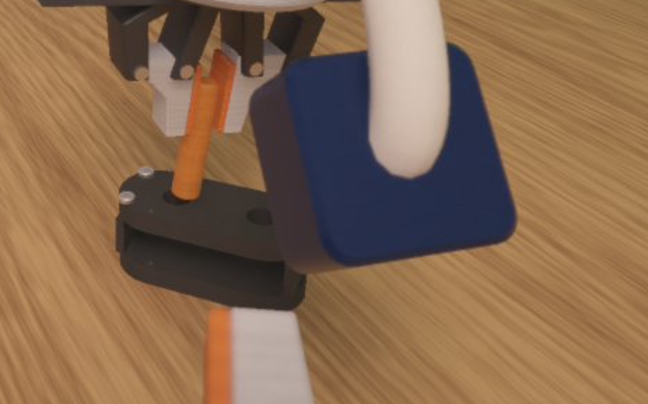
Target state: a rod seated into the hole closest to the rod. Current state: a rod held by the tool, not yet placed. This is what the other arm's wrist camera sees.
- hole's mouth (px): (176,197)
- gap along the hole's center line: 0.6 mm
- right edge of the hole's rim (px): (191,197)
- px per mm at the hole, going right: 3.0
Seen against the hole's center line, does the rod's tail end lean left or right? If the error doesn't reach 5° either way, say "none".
right
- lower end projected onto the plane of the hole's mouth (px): (184,196)
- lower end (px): (184,195)
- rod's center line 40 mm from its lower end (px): (204,90)
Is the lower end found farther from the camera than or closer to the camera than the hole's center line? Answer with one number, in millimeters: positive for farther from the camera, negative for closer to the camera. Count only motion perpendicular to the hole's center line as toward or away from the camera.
0.4
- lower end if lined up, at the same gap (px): (176,195)
